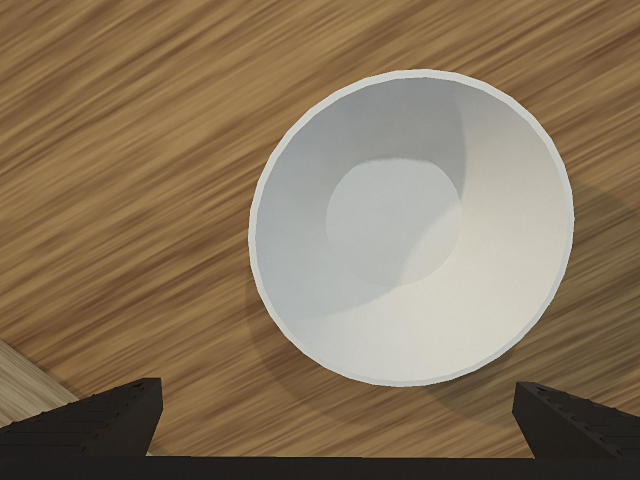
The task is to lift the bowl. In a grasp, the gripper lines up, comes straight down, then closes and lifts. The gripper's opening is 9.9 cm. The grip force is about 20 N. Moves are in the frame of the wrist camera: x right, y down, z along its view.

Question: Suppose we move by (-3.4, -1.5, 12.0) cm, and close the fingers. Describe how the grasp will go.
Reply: It swings in the fingers, since they grip too far from its center of mass.
